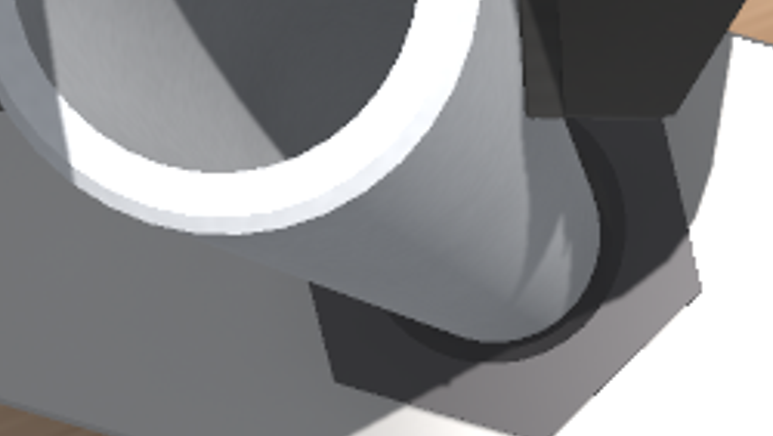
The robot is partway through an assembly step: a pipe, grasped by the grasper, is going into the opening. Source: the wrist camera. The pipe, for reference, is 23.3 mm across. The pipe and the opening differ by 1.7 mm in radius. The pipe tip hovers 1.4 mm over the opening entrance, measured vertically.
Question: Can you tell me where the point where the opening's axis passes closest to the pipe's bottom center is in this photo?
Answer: (489, 225)
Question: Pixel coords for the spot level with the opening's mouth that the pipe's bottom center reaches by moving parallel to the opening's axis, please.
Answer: (495, 236)
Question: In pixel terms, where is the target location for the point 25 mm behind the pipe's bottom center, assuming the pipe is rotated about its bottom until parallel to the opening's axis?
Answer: (472, 194)
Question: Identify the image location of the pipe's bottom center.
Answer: (494, 234)
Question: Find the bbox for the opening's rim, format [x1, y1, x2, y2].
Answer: [372, 104, 610, 348]
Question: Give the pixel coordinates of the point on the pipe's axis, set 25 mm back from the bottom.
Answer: (464, 205)
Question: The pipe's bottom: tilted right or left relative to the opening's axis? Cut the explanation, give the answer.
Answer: right
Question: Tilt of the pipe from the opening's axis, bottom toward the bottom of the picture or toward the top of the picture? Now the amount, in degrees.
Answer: 2° up
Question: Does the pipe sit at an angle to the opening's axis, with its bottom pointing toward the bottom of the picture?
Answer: no
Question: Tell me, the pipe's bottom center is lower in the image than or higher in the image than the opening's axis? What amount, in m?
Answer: 0.0010 m lower
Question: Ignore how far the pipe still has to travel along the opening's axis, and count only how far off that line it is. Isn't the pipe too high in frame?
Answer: No
